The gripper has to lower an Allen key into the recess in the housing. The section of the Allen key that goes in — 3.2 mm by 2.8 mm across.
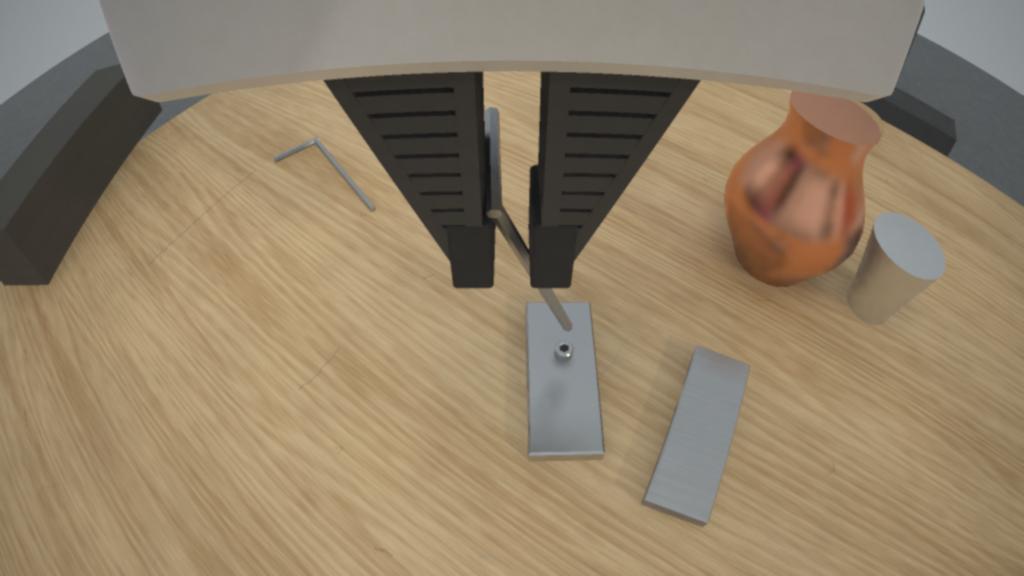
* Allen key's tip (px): [568, 327]
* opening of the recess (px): [564, 347]
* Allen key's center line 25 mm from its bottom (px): [549, 296]
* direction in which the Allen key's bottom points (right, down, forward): [0.29, 0.39, 0.88]
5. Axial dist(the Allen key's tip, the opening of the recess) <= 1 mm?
no
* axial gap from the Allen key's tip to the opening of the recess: 16 mm
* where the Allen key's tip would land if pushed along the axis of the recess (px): [564, 353]
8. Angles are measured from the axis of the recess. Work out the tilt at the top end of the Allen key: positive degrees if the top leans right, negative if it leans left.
-14°
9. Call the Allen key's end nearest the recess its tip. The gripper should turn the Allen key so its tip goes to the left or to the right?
So the tip goes to the left.
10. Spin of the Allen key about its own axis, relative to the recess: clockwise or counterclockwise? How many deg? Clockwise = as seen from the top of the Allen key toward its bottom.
Hard to tell from this view: somewhere between 18° clockwise and 11° counterclockwise. A closer look or another angle would help.
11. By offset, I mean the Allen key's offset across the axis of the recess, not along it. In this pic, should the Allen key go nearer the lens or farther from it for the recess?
Farther
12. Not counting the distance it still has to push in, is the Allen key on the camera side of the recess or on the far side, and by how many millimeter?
On the camera side, 2 mm.
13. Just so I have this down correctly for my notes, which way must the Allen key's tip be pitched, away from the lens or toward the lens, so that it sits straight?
Toward
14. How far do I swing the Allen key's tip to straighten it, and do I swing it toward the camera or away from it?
17°, toward the camera
